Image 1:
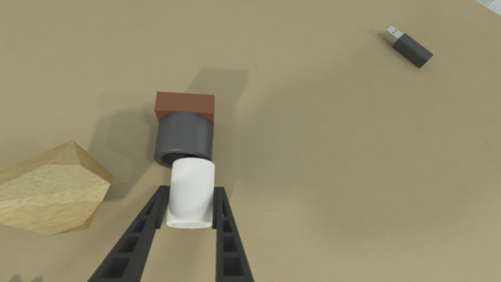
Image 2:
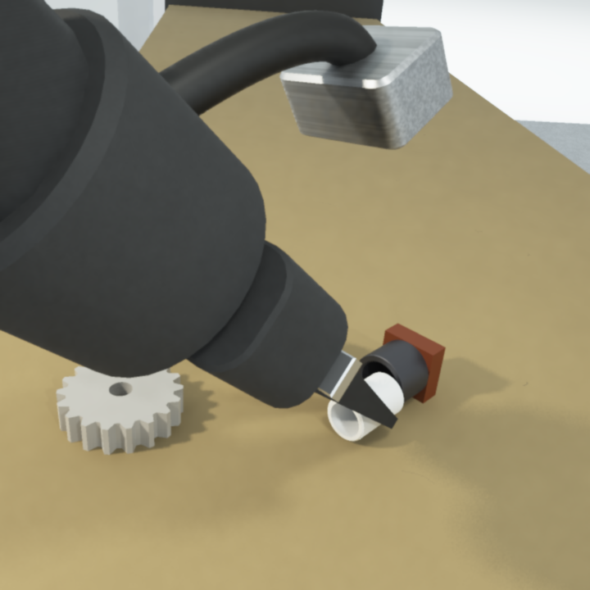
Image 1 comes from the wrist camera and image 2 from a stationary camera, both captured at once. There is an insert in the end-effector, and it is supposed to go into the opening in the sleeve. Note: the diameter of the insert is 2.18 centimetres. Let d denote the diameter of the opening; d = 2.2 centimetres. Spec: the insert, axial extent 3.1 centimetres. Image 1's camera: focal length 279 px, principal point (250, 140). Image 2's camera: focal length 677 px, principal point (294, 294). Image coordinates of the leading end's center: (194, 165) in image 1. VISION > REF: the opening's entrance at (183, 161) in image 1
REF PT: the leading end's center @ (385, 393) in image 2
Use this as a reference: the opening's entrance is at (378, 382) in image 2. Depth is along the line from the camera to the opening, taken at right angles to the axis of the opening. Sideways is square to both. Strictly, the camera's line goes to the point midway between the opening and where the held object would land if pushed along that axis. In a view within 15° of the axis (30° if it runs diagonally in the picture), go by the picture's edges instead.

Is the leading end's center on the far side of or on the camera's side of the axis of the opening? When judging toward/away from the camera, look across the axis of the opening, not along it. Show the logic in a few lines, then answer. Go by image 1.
Image 1: leading end at (194, 165), opening at (183, 161)
Image 2: leading end at (385, 393), opening at (378, 382)
Let g be the gap along the axis, d the offset away from image 1's camera, and s the offset to the right in image 1
s ≈ 5.7 mm
In image 1 it looks 1.8 mm out along the axis: 0.94 g + 0.35 d - 0.01 s = 1.8
In image 2 it looks 5.9 mm across the axis (down is positive): 0.52 d + 0.85 s = 5.9
Solving: g = 1.2 mm, d = 2.0 mm
So: Far side
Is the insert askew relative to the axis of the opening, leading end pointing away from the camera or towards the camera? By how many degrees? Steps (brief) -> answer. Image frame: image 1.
If it were straight, the insert would be seen about 70° from end-on
It's seen about 70° from end-on
Its rear end leans 70 - 70 = 0°
So: 0°
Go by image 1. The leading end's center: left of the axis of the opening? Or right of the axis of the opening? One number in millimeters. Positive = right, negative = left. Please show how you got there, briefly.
Leading end at (194, 165), opening at (183, 161)
Gap along the axis ≈ 1.2 mm
Pushed straight in, it lands at (194, 163)
Its miss has a component of 11.1 px right
Scale that way ≈ 1.94 px/mm
Offset = 11.1 / 1.94 = 5.7 mm
So: +5.7
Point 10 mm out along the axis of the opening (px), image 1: (181, 179)
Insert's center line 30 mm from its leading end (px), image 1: (189, 223)
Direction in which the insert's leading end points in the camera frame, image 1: [-0.01, -0.90, 0.43]
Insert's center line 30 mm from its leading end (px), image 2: (345, 419)
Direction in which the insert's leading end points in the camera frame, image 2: [0.69, -0.30, 0.65]
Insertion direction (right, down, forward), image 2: [0.69, -0.30, 0.65]
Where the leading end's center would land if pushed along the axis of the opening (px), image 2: (386, 392)
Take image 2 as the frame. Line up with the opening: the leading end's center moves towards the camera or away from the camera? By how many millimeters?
Away, 1.3 mm
